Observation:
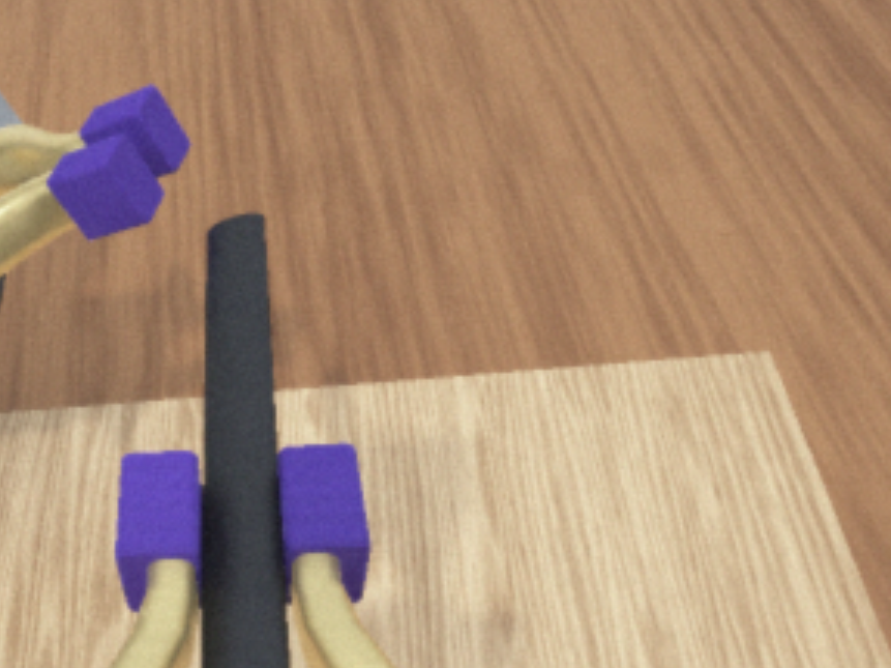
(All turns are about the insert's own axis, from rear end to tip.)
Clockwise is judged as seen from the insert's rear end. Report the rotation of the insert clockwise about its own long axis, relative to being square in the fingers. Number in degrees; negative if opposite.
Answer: -19
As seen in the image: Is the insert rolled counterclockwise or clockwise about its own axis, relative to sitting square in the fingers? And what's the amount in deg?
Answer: 19° counterclockwise
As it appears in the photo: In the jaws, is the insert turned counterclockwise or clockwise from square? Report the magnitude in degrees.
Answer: 19° counterclockwise
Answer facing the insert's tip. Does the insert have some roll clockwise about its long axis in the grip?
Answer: Yes
